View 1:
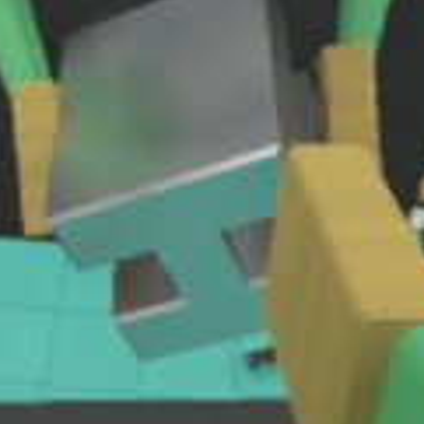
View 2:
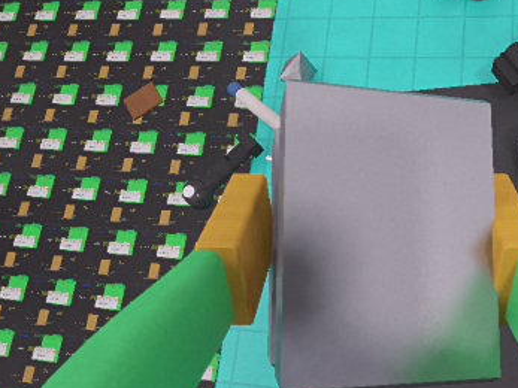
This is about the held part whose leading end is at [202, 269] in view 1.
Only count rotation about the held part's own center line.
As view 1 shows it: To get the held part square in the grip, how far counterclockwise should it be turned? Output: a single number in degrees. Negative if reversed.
-16
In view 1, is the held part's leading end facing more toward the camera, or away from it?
Toward
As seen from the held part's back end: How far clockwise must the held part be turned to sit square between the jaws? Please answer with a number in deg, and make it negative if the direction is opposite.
-16
